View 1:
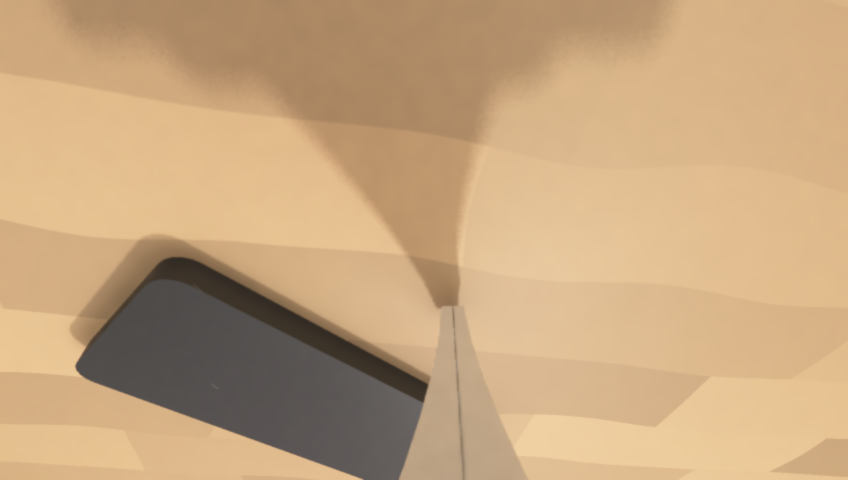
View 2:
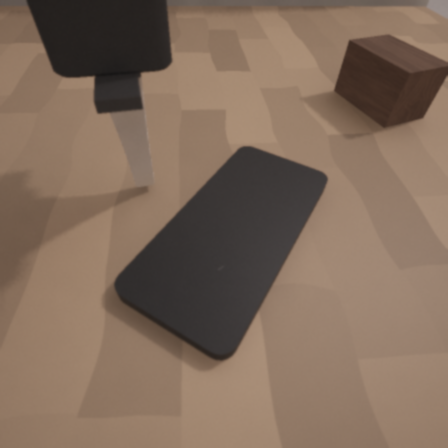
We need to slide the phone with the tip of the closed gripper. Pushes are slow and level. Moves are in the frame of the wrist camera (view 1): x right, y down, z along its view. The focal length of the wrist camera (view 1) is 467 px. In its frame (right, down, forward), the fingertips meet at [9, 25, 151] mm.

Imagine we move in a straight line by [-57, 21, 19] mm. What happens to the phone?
It slides, and turns counterclockwise by about 15° (seen from above).

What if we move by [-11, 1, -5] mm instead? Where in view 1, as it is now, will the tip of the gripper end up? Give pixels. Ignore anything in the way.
[417, 323]

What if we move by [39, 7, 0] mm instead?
[571, 337]
